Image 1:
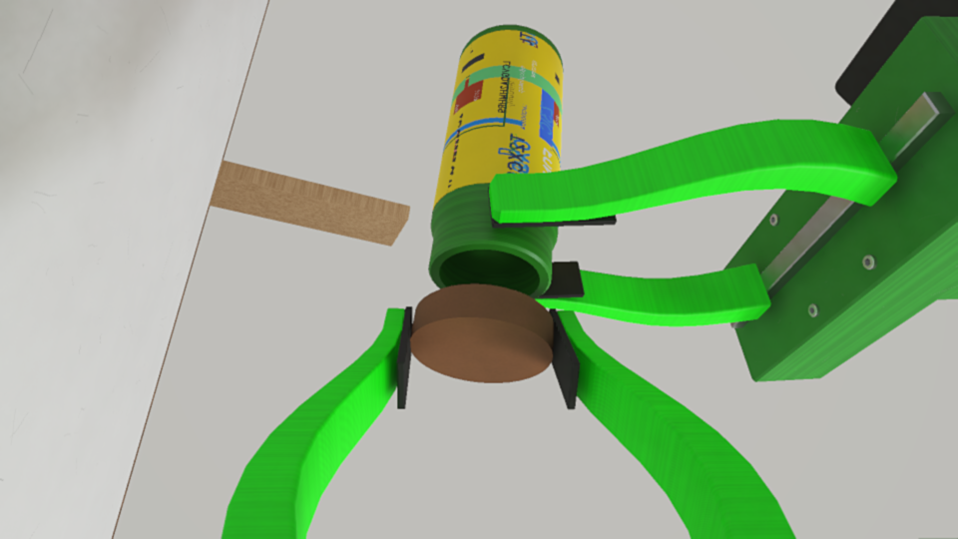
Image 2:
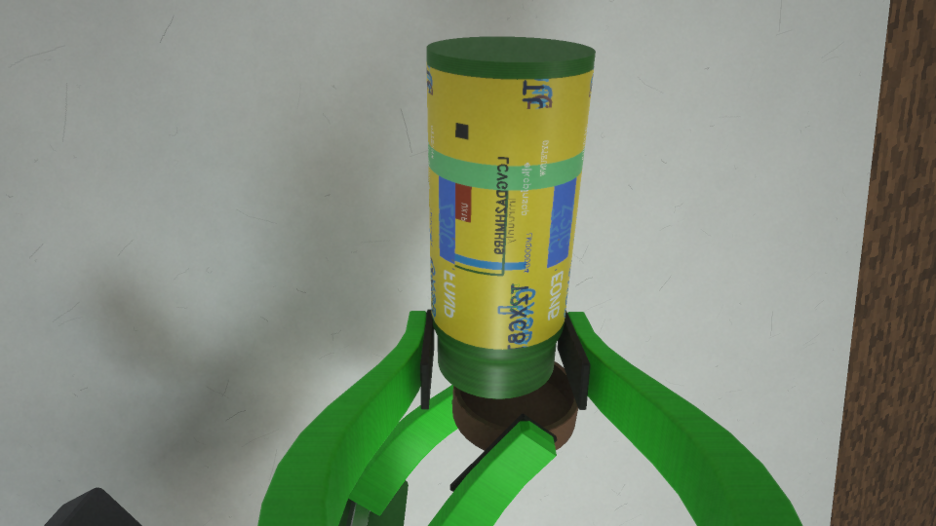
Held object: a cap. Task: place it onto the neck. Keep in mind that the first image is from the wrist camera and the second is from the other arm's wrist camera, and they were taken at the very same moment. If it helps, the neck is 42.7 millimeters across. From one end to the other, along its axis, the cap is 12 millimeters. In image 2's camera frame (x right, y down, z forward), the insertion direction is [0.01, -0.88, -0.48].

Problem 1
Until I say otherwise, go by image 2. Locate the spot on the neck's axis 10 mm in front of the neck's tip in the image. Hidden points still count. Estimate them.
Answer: [494, 381]
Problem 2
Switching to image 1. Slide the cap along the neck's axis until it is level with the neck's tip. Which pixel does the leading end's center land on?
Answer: [487, 290]
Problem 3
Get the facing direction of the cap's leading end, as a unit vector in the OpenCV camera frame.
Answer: [0.09, -0.82, 0.57]
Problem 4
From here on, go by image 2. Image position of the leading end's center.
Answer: [516, 386]
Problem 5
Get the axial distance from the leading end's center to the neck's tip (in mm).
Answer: 12.6 mm
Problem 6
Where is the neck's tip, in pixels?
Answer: [495, 360]
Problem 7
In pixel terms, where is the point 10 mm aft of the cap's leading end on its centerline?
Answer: [514, 406]
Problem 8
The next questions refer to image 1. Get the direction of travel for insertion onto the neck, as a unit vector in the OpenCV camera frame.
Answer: [0.10, -0.84, 0.54]
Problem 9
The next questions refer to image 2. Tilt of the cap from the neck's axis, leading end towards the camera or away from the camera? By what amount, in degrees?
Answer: 0°
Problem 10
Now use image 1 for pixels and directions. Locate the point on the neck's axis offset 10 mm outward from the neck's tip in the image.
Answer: [486, 303]
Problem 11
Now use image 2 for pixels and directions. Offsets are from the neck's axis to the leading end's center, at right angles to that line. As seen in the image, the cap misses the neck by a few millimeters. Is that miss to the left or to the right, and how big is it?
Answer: To the right, 8.4 mm
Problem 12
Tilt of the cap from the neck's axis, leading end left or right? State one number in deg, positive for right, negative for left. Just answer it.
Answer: +2
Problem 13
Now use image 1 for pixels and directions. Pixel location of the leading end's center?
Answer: [483, 321]
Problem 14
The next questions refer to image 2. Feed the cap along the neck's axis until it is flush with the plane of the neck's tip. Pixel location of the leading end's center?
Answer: [518, 360]
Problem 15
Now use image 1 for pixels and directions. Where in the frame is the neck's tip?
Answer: [489, 278]
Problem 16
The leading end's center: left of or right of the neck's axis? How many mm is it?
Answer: left, 0.3 mm
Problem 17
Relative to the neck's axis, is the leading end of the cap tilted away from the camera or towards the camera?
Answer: away
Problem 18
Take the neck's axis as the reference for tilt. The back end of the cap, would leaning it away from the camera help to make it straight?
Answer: Yes
